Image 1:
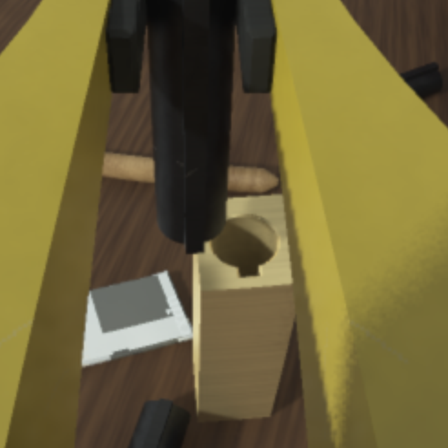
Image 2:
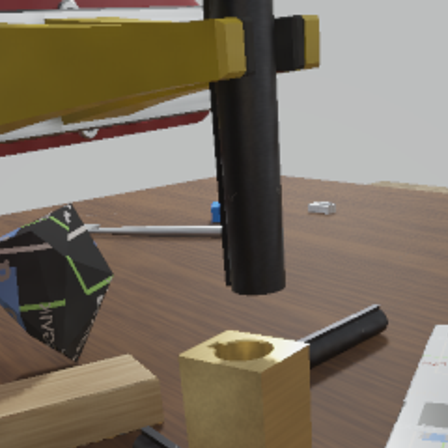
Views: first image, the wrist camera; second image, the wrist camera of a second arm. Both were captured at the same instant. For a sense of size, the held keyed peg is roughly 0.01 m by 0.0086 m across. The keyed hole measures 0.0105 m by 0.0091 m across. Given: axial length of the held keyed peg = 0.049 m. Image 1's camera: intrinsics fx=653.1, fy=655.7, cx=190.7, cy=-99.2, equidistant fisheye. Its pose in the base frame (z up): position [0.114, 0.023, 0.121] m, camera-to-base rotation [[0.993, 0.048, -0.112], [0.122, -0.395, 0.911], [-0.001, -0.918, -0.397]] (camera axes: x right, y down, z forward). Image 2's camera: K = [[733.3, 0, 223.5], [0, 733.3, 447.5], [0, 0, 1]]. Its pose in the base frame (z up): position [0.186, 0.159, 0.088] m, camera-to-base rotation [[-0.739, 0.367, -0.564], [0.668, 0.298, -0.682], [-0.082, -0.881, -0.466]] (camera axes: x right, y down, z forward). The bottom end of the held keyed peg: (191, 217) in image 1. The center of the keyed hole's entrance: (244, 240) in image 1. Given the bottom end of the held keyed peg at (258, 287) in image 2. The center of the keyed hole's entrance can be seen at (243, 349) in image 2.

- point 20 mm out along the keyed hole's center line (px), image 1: (253, 136)
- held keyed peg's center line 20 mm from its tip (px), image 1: (191, 99)
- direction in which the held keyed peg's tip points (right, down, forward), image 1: [0.00, 0.92, 0.40]
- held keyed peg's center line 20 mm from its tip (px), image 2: (250, 153)
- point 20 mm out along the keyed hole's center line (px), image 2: (233, 217)
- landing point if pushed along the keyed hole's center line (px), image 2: (261, 333)
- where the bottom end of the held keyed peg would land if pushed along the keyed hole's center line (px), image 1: (191, 253)
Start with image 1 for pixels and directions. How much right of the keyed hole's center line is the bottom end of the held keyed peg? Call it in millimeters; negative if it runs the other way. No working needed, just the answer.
-7.0
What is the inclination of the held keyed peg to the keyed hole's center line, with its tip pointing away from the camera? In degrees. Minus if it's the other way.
0
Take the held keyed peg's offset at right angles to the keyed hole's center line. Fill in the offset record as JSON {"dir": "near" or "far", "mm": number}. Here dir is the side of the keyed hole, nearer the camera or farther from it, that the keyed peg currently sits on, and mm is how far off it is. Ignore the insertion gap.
{"dir": "near", "mm": 2.5}
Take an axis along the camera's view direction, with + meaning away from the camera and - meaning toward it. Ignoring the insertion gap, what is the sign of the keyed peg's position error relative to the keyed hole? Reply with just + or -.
-
